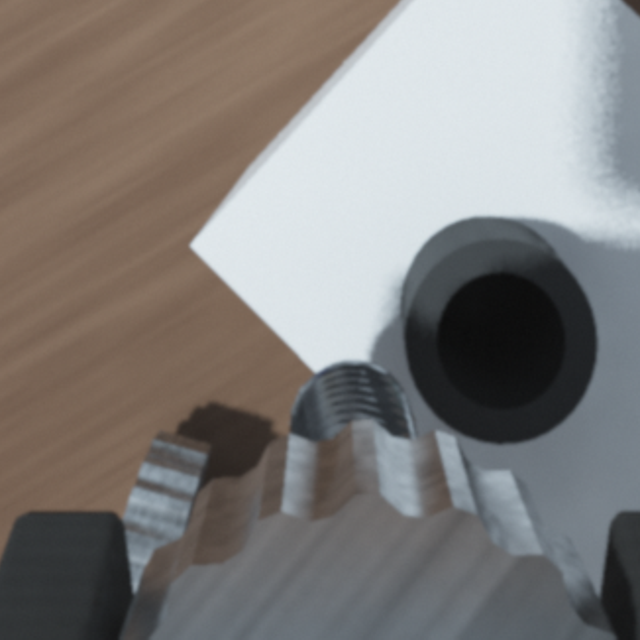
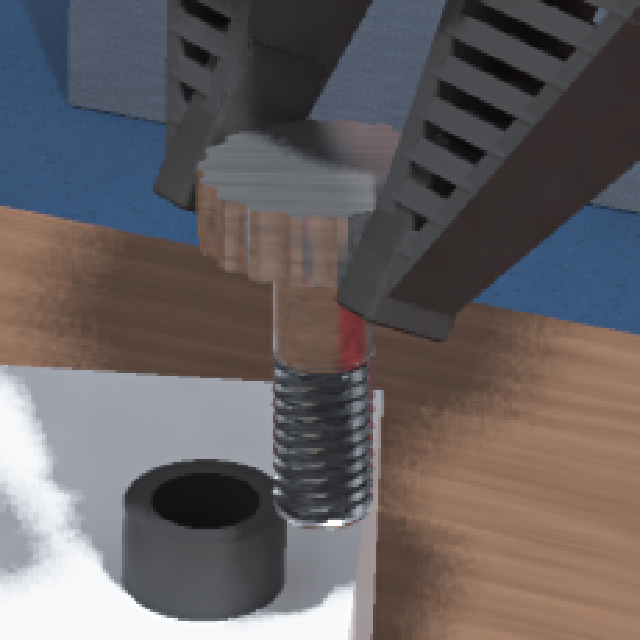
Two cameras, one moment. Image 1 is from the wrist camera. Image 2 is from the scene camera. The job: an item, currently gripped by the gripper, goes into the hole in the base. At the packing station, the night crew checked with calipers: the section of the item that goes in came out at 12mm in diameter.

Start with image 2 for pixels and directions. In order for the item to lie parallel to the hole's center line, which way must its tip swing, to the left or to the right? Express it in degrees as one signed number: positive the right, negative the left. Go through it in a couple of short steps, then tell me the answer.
Tip at [322, 506]
30 mm back along its center line: [323, 272]
If it were straight, that would be at [331, 274]
The difference has a component of 8.7 px to the left
At about 8.72 px/mm, that's 8.7 / 8.72 = 1.0 mm
Its tail end leans asin(1.0 / 30) = 2° that way, so its tip points to the right
Answer: -2

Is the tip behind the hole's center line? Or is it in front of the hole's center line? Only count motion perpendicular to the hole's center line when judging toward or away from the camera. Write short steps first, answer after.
Image 2: tip at [322, 506], hole at [205, 500]
Image 1: tip at [351, 422], hole at [501, 340]
Let g be the gap along the axis, d the offset away from image 2's camera, and s the offset to the right in image 2
s ≈ 13.9 mm
In image 2 it looks -0.6 mm out along the axis: 0.86 g + 0.5 d - 0.01 s = -0.6
In image 1 it looks 1.2 mm out along the axis: 0.35 g + 0.81 d + 0.46 s = 1.2
Solving: g = 4.3 mm, d = -8.3 mm
Answer: In front

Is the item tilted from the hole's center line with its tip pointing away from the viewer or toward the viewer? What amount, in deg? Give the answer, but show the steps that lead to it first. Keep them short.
Tip at [322, 506]
30 mm back along its center line: [323, 272]
If it were straight, that would be at [331, 274]
The difference has a component of 2.5 px away from the viewer
At about 3.89 px/mm, that's 2.5 / 3.89 = 0.6 mm
Its tail end leans asin(0.6 / 30) = 1° that way, so its tip points toward the viewer
Answer: 1° toward
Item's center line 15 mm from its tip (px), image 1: [355, 506]
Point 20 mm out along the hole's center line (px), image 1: [539, 433]
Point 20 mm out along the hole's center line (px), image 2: [209, 350]
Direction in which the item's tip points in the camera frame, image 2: [-0.01, 0.96, 0.28]
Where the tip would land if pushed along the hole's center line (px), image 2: [321, 539]
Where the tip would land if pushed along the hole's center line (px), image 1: [352, 402]

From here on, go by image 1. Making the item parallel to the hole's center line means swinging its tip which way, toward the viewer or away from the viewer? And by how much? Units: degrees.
0°
